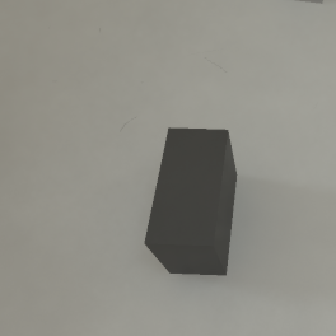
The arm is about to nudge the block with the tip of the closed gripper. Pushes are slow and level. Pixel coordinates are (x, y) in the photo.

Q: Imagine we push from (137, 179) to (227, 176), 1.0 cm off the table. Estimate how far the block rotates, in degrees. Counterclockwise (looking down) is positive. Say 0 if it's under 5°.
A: -48
